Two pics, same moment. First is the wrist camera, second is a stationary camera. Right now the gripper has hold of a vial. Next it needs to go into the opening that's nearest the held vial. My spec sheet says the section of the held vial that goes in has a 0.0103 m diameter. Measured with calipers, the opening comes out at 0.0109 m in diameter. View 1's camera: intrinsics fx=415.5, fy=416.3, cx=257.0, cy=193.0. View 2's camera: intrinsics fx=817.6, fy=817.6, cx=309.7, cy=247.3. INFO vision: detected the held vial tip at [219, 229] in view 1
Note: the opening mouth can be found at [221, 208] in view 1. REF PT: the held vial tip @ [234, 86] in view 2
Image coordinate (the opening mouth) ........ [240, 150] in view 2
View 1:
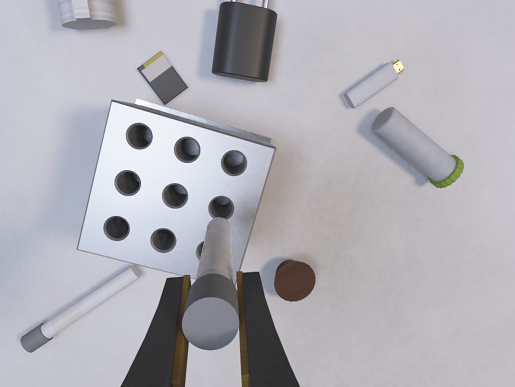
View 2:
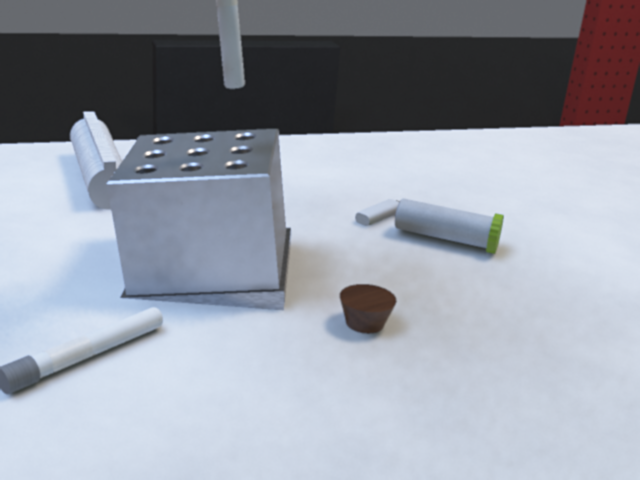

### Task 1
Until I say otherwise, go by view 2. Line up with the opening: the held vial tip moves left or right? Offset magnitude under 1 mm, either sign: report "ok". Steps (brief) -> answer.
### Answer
Tip at [234, 86], opening at [240, 150]
Gap along the axis ≈ 35.2 mm
Pushed straight in, it lands at [241, 150]
Its miss has a component of 0.3 px right
Scale that way ≈ 1.87 px/mm
Offset = 0.3 / 1.87 = 0.2 mm
So: ok

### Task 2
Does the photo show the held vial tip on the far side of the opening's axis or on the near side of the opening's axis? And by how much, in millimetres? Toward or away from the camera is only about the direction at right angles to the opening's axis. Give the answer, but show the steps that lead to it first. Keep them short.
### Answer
Tip at [234, 86], opening at [240, 150]
Gap along the axis ≈ 35.2 mm
Pushed straight in, it lands at [241, 150]
Its miss has a component of 0.7 px to the near side
Scale that way ≈ 0.59 px/mm
Offset = 0.7 / 0.59 = 1.2 mm
So: near side, 1.2 mm
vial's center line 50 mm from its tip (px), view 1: [215, 271]
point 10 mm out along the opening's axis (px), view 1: [220, 212]
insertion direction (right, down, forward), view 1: [-0.06, -0.17, 0.98]
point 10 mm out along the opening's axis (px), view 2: [239, 132]
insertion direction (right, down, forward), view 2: [0.06, 0.90, 0.43]
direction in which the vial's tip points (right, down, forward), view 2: [0.05, 0.90, 0.43]
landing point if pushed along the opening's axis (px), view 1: [221, 210]

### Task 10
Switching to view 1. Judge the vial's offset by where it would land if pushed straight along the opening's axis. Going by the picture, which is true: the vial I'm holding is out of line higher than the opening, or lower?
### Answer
lower

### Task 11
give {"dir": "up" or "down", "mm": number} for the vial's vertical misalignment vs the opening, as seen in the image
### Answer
{"dir": "down", "mm": 1.2}

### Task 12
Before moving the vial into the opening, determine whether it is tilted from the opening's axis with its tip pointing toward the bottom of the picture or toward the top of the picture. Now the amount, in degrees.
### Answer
0 degrees
